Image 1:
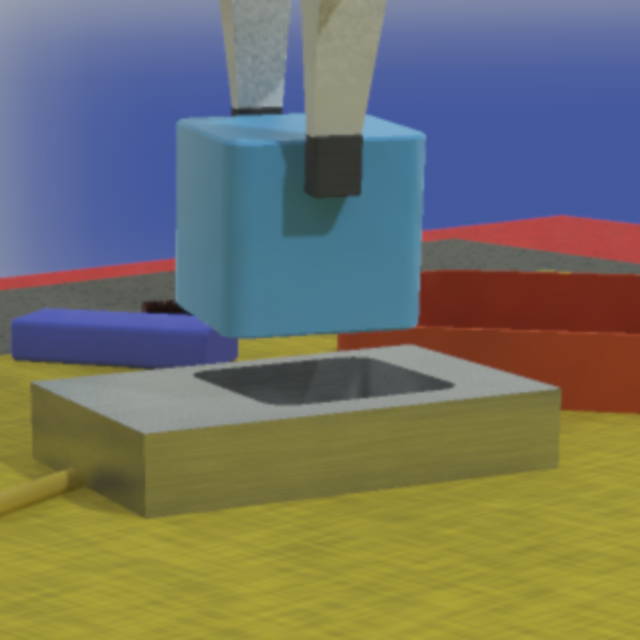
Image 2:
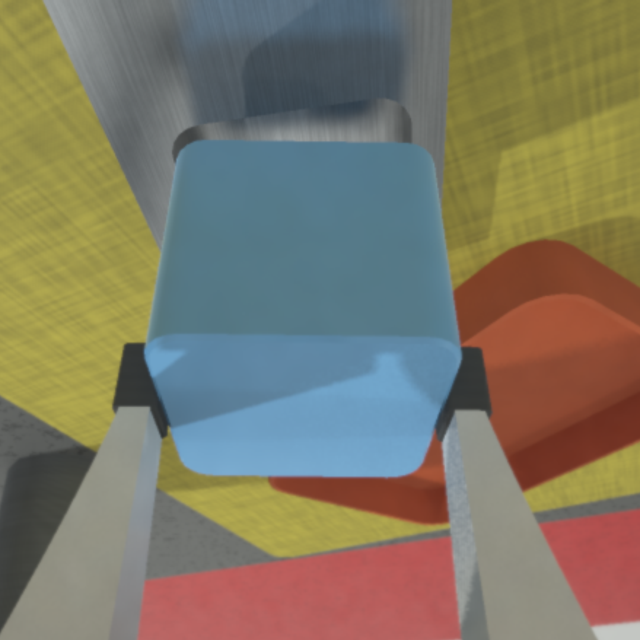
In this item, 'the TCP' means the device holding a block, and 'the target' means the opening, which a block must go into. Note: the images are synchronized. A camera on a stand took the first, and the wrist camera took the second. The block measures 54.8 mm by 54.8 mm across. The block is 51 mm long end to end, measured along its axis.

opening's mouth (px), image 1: (321, 379)
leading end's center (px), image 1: (294, 314)
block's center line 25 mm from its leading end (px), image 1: (296, 223)
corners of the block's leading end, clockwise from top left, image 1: (173, 301), (352, 291), (421, 328), (229, 340)
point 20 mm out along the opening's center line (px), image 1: (321, 307)
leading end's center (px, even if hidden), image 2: (304, 236)
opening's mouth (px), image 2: (302, 207)
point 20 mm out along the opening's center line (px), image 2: (305, 264)
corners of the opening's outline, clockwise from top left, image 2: (162, 130), (412, 92), (412, 268), (223, 291)
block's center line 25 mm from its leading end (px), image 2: (303, 318)
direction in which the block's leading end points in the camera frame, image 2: [0.01, -0.85, 0.52]
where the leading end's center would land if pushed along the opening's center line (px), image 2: (301, 183)
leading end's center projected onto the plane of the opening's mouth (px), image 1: (293, 382)

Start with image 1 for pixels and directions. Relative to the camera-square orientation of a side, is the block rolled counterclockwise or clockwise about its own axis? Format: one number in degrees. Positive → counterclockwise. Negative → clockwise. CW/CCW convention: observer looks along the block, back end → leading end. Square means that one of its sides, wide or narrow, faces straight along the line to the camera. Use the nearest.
19

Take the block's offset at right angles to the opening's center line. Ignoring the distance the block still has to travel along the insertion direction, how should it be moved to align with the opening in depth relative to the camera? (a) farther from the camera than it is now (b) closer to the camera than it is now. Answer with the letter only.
a

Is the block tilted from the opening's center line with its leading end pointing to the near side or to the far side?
far side

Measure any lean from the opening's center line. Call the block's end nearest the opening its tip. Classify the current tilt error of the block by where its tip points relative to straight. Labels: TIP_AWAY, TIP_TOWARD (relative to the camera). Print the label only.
TIP_AWAY

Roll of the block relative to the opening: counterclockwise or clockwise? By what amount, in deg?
9 deg clockwise

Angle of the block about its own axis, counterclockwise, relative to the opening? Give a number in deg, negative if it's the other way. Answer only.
-9
